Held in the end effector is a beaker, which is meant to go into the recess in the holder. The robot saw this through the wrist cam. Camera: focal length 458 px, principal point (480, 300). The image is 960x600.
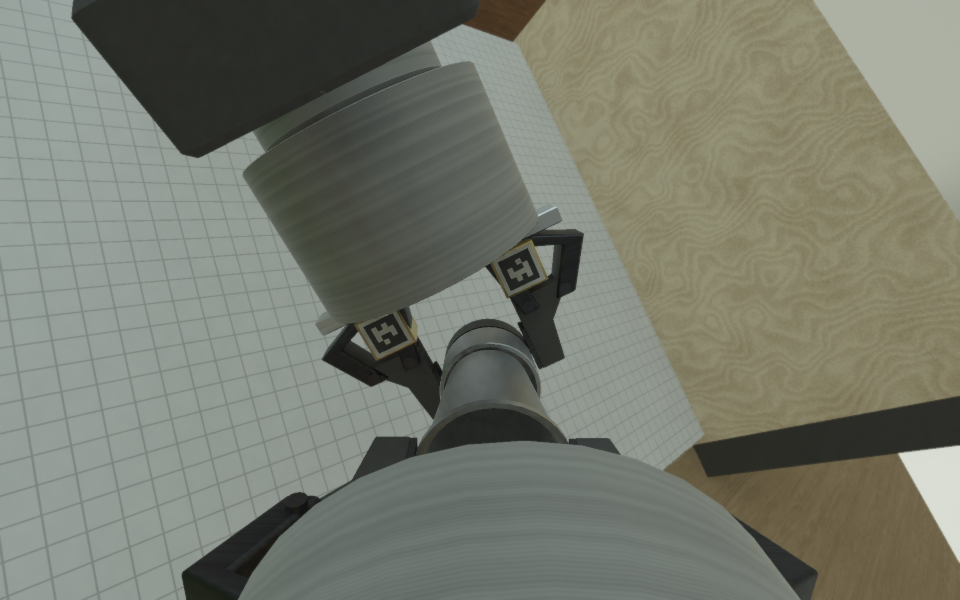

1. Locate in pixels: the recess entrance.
(490, 391)

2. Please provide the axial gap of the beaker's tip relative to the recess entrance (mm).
1.1 mm

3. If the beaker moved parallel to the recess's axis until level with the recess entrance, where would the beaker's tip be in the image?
(488, 386)

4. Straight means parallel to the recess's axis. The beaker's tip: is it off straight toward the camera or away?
Toward, by 4.1°.

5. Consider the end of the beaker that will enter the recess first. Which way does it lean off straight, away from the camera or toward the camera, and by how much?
Toward the camera, 4.1°

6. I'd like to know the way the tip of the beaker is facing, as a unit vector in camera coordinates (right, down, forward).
[-0.01, -0.28, 0.96]

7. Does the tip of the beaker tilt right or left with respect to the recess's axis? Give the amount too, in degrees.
right, 0.4 degrees

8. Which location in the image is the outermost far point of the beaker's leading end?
(491, 424)

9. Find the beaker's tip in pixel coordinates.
(488, 387)

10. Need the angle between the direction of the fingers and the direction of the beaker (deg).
0.5 degrees

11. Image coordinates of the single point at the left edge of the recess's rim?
(444, 395)

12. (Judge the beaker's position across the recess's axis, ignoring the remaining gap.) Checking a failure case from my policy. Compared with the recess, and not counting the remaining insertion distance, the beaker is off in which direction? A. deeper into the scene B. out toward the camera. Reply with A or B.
B

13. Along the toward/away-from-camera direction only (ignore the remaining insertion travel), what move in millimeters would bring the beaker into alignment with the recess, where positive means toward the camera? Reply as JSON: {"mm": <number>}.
{"mm": -2.0}

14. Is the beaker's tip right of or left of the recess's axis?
left

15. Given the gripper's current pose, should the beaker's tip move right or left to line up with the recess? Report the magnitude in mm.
right, 0.7 mm
